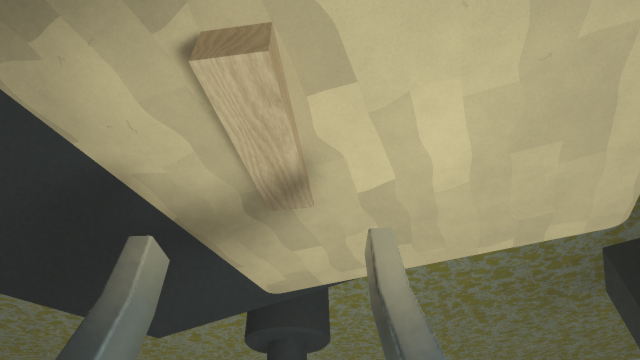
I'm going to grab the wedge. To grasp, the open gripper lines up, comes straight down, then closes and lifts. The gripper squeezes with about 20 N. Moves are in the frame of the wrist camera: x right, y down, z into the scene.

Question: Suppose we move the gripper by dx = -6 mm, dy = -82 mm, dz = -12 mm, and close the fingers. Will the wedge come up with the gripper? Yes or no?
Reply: No
